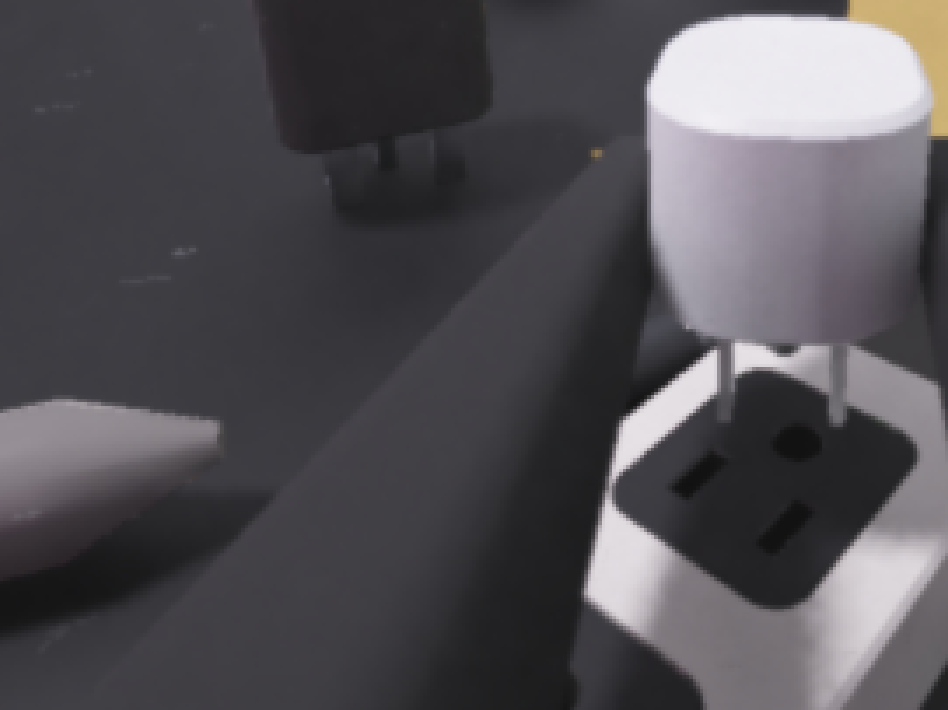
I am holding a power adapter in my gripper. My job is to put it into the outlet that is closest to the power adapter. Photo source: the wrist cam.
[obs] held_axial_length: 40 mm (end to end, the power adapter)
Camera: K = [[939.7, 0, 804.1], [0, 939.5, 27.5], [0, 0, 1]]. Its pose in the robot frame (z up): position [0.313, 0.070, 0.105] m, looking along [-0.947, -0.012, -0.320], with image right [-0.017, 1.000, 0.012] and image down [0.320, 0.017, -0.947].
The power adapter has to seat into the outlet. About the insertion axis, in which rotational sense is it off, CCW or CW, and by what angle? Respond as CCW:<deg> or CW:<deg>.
CCW:36

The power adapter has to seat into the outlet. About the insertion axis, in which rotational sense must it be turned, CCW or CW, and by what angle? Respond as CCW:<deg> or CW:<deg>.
CW:36

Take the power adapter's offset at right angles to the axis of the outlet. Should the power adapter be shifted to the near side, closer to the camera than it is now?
Yes

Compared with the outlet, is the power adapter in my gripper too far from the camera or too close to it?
It's too far from the camera.

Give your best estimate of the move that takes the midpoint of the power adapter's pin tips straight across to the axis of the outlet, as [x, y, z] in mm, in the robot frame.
[4.8, -1.4, 0.0]

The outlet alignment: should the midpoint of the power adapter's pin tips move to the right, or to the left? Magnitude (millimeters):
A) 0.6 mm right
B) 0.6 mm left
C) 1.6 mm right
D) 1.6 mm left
D

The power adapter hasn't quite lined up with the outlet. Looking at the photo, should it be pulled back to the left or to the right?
It should be pulled back to the left.

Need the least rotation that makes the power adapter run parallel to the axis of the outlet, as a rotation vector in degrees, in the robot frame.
[1, 2, 0]

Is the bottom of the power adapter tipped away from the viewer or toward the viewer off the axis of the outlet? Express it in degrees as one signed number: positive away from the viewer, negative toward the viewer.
-2

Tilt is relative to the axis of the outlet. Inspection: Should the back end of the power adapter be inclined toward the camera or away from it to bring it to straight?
The back end should be inclined 2° toward the camera.

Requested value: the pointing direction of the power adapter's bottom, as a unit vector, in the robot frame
[0.03, -0.02, -1.00]

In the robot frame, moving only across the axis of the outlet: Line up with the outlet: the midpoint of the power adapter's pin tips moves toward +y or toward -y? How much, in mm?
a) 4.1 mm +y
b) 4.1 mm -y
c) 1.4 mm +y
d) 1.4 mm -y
d
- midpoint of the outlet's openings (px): (768, 469)
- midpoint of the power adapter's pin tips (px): (781, 377)
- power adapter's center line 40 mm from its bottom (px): (791, 64)
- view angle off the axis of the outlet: 46°
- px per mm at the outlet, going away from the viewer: 6.4
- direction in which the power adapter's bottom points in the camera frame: [-0.03, 0.96, 0.29]
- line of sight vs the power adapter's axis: 53°
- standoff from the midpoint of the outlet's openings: 9.3 mm
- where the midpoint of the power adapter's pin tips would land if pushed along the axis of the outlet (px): (781, 439)
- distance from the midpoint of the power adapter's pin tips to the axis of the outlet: 5.0 mm
